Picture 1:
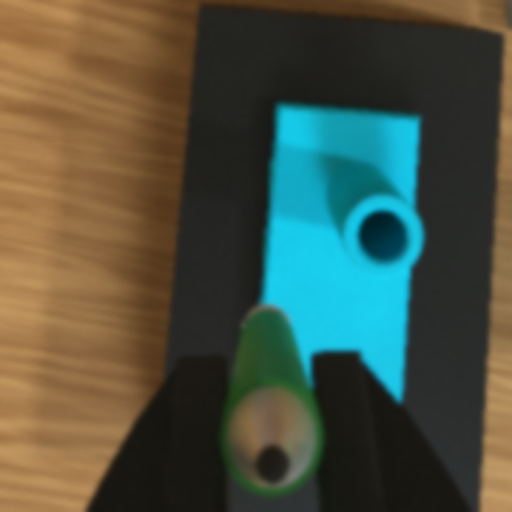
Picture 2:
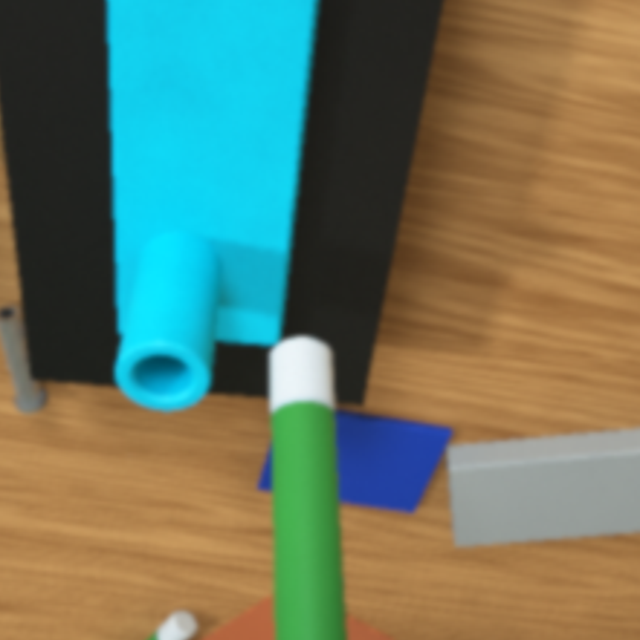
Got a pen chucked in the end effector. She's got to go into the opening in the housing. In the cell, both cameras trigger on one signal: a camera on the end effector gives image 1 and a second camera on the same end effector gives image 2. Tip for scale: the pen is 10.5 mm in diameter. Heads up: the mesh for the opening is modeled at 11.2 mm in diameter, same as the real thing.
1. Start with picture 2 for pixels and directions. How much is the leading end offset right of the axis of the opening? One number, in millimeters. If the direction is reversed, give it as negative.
+24.2
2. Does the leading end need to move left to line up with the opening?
yes
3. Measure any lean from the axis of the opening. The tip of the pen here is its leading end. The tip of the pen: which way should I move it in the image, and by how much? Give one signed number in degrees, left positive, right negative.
-3.9°
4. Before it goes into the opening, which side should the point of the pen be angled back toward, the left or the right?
It should be angled back toward the right.
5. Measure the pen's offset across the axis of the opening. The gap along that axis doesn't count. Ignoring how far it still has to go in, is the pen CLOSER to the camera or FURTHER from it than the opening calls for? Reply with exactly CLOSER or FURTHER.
CLOSER
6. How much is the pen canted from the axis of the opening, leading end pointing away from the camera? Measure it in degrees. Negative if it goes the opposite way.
-14.3
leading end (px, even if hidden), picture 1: (267, 331)
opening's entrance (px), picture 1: (382, 235)
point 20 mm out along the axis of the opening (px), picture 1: (399, 263)
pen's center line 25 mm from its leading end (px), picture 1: (267, 344)
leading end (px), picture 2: (300, 351)
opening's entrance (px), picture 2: (162, 378)
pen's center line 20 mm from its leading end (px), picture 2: (304, 454)
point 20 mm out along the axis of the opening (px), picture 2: (150, 456)
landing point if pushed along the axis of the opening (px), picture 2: (301, 314)
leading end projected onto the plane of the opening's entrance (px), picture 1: (265, 314)
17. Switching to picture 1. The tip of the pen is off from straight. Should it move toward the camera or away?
toward
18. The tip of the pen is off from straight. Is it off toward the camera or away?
away
